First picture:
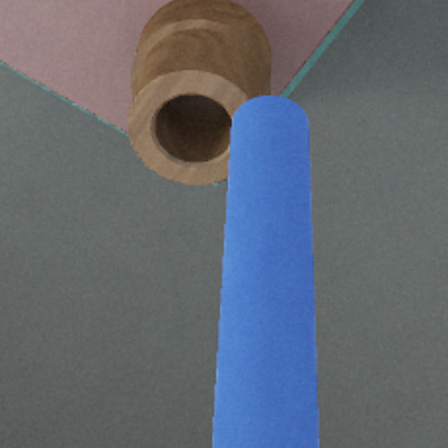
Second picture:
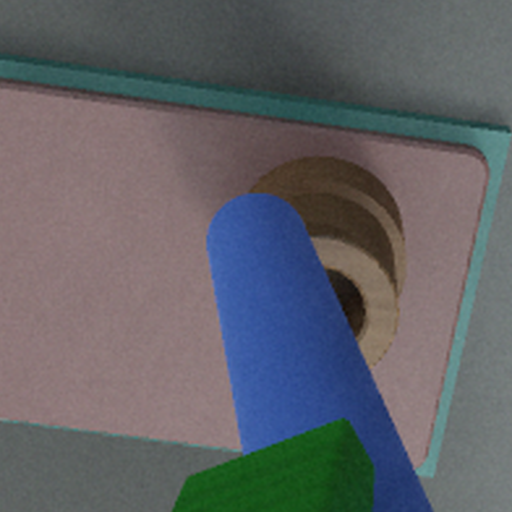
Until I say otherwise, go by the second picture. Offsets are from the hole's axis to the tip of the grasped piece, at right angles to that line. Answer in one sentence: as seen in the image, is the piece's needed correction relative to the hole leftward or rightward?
Its needed correction is rightward.
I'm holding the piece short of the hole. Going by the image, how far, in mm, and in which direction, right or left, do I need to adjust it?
10.0 mm, right
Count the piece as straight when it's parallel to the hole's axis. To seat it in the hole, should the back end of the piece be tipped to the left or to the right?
left
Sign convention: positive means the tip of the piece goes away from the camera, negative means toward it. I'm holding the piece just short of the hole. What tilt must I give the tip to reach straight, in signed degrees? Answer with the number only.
-6
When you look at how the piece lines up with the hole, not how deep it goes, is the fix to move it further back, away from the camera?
Yes
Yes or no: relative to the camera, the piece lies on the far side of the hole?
No
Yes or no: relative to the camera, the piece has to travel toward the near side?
No
